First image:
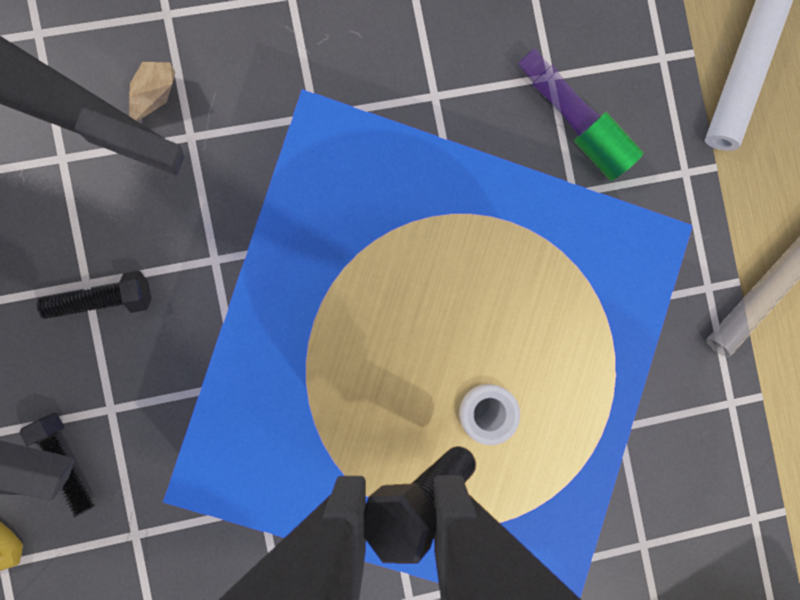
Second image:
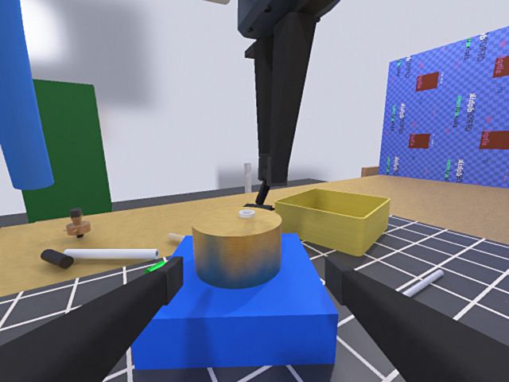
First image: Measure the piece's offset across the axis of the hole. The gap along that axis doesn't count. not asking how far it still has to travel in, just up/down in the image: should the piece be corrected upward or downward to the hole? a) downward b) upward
b
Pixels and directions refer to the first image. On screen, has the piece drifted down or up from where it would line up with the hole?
Down
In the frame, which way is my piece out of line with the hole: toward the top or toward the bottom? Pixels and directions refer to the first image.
bottom
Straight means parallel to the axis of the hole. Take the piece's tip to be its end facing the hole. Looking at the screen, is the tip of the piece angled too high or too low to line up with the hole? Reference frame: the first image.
Too high
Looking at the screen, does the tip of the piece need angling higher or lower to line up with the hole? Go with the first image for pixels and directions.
Lower
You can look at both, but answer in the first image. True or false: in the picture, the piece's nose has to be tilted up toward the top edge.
False
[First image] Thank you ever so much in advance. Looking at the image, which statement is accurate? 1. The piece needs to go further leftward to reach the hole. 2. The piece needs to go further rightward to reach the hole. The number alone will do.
2
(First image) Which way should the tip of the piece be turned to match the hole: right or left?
Left
